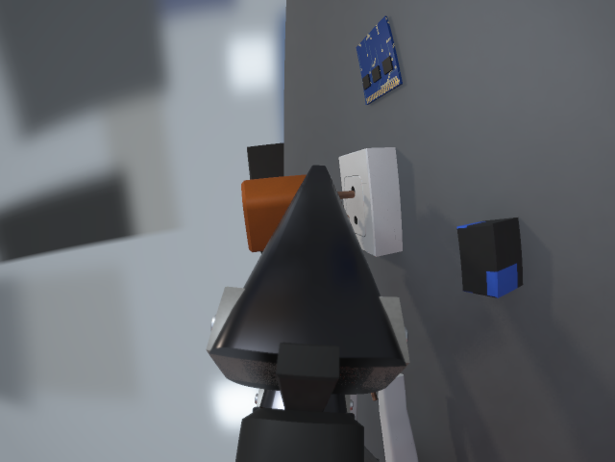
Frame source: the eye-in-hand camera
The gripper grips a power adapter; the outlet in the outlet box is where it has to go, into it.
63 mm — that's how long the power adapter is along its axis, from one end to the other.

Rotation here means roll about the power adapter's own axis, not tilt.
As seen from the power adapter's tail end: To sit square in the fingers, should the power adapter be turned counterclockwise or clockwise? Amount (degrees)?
Counterclockwise, 6 degrees
